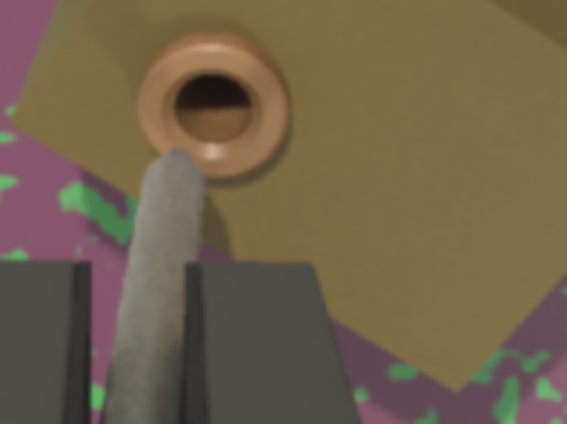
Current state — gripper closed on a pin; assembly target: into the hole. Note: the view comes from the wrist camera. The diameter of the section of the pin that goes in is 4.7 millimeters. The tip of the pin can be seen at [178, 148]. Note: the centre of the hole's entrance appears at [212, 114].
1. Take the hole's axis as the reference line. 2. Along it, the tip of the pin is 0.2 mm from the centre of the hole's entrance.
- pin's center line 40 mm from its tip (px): [143, 403]
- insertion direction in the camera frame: [0.12, -0.42, 0.90]
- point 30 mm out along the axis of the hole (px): [171, 333]
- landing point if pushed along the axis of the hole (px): [178, 147]
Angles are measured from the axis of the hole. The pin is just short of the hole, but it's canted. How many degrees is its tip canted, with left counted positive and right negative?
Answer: +2°
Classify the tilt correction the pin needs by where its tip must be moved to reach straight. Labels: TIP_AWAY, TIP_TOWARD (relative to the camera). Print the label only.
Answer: TIP_TOWARD
